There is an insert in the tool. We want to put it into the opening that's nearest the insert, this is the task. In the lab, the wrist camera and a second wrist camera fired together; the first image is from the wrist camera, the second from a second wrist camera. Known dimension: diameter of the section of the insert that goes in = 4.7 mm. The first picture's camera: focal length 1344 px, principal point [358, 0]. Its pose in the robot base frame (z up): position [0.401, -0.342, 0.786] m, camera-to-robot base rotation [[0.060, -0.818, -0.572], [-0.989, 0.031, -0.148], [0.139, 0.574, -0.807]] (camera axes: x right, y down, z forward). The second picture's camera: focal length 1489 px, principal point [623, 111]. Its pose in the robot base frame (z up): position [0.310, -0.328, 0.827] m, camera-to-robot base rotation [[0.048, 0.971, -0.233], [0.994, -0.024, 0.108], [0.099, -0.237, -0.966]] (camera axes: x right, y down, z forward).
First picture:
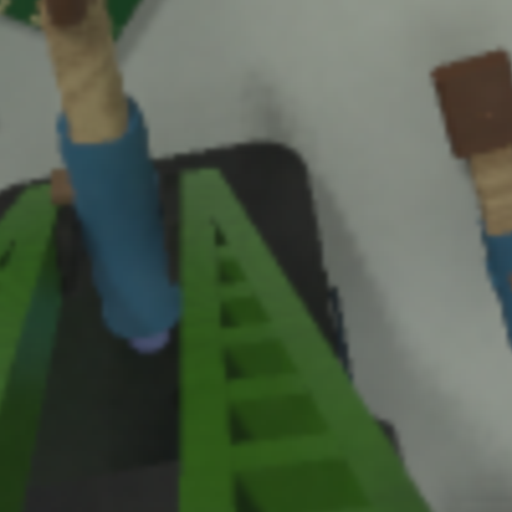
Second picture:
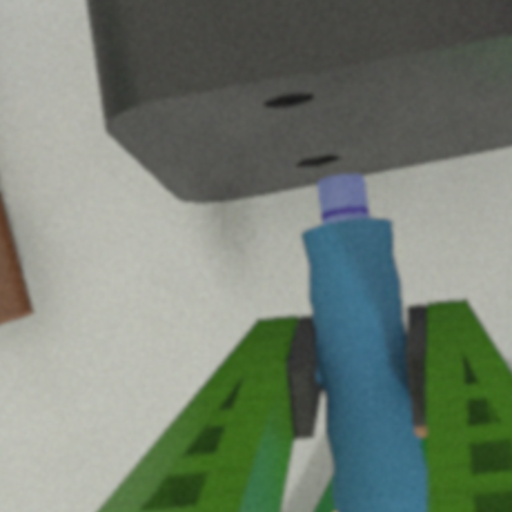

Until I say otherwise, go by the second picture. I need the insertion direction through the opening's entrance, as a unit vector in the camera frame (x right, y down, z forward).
[-0.22, -0.95, 0.21]
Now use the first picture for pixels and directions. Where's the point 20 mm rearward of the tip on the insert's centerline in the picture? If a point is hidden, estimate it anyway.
[120, 211]
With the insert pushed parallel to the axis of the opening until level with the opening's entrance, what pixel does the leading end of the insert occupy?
[163, 380]
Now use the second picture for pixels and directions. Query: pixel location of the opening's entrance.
[288, 100]
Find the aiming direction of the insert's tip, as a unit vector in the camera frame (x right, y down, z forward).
[-0.17, -0.96, 0.24]
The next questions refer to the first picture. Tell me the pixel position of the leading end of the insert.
[150, 335]
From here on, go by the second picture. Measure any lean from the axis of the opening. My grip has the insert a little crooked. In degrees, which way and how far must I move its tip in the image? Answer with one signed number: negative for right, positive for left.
3°
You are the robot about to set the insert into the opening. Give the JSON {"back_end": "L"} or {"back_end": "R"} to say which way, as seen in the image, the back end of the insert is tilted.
{"back_end": "L"}
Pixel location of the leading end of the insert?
[340, 180]
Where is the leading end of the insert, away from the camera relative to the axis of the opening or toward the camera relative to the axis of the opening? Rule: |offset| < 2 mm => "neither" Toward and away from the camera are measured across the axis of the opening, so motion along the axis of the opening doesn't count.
away
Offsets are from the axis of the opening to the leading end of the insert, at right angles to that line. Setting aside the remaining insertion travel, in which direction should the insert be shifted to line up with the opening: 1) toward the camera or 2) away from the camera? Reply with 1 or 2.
1
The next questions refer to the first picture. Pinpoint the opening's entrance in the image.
[193, 395]
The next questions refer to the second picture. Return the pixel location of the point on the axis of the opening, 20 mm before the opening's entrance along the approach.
[324, 302]
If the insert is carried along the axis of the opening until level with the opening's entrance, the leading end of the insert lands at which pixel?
[326, 101]
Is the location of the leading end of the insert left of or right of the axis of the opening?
right
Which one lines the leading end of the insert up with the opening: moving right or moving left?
left
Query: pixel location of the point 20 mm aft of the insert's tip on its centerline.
[367, 383]
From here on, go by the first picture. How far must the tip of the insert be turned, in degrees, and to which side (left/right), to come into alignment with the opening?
2 degrees, right
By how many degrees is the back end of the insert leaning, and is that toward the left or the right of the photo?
2°, toward the right.
